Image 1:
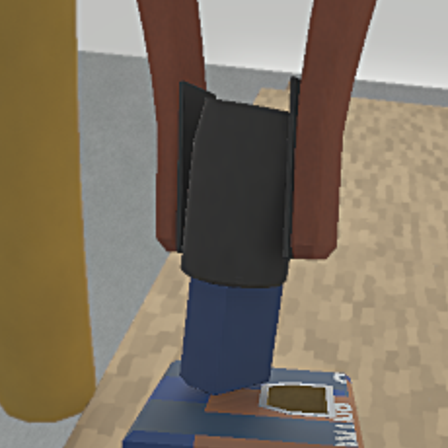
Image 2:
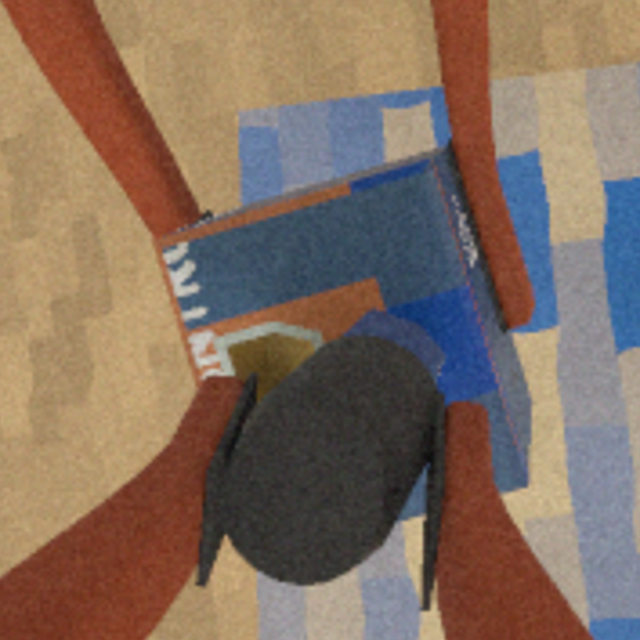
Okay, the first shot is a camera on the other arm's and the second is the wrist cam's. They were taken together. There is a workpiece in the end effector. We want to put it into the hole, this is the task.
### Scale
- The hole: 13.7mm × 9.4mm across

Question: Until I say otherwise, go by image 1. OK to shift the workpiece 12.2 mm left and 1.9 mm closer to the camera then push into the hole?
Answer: No. That move goes the wrong way. Tilt the workpiece's tail end 4° left, pivoting on its leading end. Turn it 35° counterclockwise, as seen from its tail end. Shift the workpiece 12.2 mm right and 1.9 mm closer to the camera. Then slide it straight in.
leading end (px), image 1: x=220, y=380
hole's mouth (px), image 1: x=297, y=398
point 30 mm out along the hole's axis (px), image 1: x=313, y=204
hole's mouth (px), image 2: x=283, y=393
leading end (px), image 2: x=392, y=379
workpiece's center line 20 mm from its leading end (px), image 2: x=355, y=427
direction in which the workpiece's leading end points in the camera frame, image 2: [0.14, -0.07, 0.99]
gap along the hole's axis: 1.4 mm
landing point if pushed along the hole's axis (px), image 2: x=394, y=376
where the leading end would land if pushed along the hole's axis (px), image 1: x=220, y=388
